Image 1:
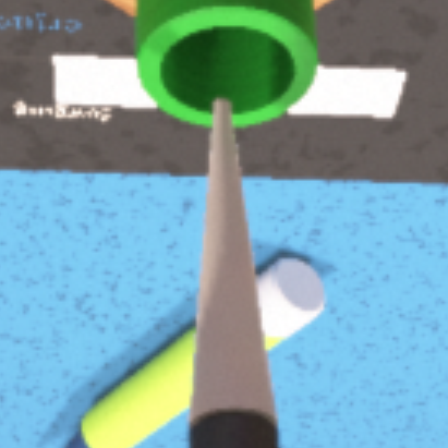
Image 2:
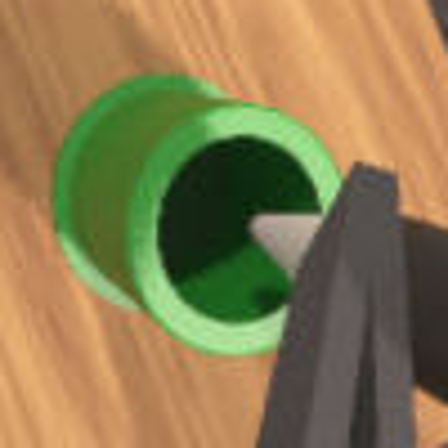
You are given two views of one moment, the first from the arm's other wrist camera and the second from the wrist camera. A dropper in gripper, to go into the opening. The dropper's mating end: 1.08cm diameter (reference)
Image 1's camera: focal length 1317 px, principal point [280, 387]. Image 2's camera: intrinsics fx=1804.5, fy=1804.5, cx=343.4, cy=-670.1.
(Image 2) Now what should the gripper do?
It's lined up and straight, so push it straight in.
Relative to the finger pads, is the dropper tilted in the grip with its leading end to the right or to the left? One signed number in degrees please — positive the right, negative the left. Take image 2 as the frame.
0
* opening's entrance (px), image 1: [227, 72]
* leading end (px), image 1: [222, 104]
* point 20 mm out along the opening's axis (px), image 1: [232, 194]
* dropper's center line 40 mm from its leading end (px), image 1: [231, 366]
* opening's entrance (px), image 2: [240, 227]
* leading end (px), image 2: [261, 227]
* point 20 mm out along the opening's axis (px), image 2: [283, 248]
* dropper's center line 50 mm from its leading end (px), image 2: [397, 289]
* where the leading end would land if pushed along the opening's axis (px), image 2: [251, 222]
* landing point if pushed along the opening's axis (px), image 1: [221, 76]
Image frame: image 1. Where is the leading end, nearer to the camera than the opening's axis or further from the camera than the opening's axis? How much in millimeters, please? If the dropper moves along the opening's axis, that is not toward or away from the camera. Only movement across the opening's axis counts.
further, 0.9 mm
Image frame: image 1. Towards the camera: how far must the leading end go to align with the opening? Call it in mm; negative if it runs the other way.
0.9
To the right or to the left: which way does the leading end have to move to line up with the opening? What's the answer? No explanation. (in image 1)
right
